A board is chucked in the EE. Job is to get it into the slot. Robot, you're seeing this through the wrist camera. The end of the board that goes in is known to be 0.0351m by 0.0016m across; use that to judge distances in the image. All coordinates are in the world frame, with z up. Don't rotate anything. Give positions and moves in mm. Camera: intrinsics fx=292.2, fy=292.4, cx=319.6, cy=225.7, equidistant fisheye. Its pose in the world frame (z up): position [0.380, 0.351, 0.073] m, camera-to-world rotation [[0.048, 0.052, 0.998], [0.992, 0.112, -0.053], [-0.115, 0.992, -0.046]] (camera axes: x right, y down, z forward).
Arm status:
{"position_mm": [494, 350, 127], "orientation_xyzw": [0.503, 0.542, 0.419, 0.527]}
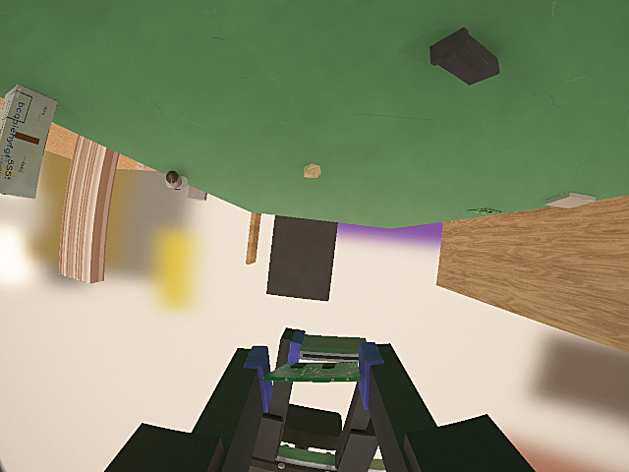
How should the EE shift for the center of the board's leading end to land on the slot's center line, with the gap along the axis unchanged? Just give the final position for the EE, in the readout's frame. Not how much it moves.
[494, 356, 127]

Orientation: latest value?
[0.503, 0.542, 0.419, 0.527]

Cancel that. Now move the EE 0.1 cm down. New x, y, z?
[494, 350, 126]
